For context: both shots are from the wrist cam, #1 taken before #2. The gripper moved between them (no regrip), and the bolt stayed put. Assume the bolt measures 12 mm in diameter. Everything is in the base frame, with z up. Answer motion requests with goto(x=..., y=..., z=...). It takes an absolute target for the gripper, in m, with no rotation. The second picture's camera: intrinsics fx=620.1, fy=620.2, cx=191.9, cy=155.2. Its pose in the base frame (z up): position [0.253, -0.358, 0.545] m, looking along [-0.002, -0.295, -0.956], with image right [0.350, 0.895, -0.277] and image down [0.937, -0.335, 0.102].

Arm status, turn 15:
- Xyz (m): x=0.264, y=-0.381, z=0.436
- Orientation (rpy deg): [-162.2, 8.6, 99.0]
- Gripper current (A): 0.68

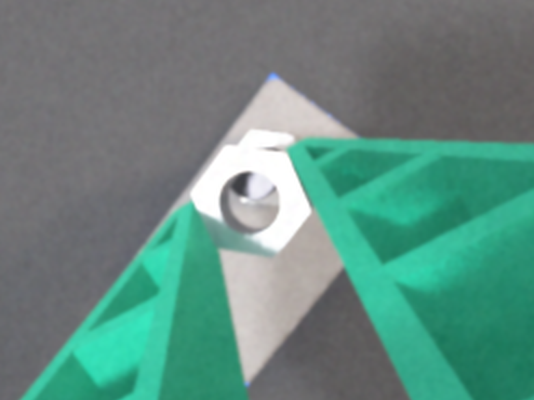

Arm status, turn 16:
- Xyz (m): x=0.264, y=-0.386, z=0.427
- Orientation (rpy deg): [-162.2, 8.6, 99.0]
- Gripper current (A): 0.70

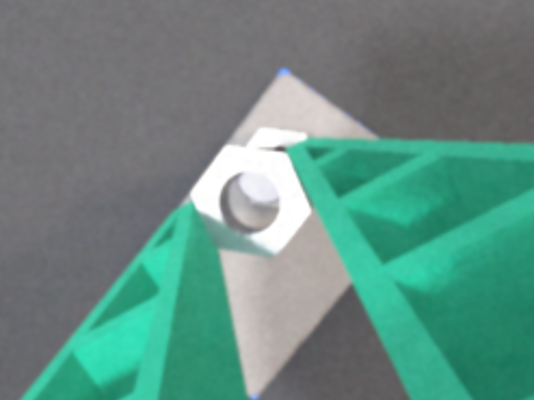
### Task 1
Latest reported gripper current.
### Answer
0.70 A
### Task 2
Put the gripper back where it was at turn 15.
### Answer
goto(x=0.264, y=-0.381, z=0.436)
